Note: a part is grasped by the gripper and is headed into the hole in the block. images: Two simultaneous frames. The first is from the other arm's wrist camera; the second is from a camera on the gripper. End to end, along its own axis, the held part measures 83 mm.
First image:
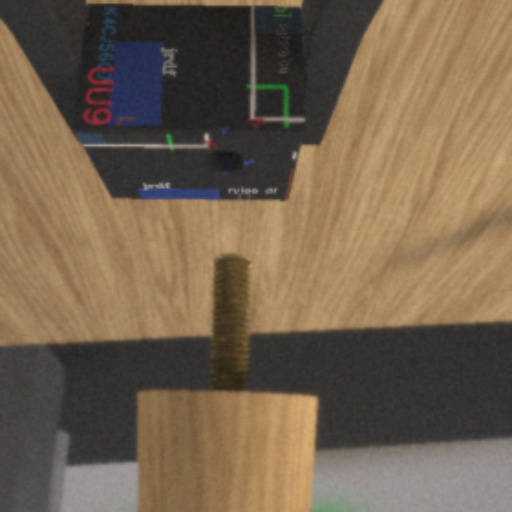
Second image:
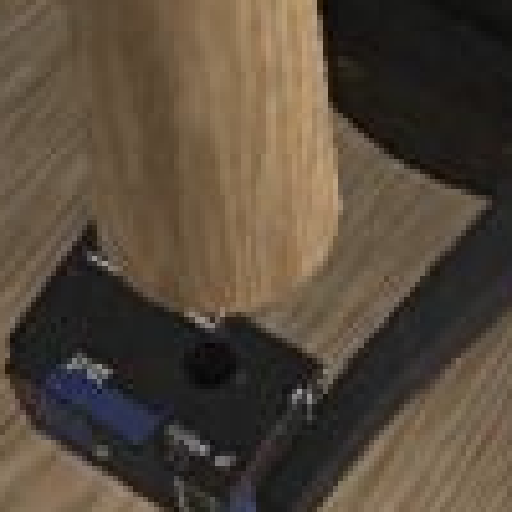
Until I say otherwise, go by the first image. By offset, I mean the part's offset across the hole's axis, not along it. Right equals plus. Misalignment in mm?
1.7 mm
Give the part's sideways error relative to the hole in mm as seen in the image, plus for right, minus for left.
+1.7 mm
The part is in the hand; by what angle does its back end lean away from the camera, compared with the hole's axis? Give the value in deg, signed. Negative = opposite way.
1
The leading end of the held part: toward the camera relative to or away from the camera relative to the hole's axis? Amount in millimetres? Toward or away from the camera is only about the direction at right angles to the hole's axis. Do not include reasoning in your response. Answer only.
toward, 2.8 mm
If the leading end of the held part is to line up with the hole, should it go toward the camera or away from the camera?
away
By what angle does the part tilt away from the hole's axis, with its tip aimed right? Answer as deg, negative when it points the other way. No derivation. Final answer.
1
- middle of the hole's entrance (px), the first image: (224, 161)
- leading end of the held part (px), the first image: (232, 259)
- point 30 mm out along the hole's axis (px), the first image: (220, 339)
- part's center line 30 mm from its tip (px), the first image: (225, 470)
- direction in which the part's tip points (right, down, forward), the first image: [0.03, -0.97, 0.25]
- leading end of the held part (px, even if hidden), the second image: (228, 291)
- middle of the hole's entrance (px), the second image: (210, 364)
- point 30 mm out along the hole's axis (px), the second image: (197, 255)
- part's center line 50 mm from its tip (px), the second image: (191, 16)
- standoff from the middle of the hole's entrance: 18.2 mm
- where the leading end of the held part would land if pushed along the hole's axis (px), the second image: (233, 354)
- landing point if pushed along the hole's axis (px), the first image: (234, 152)
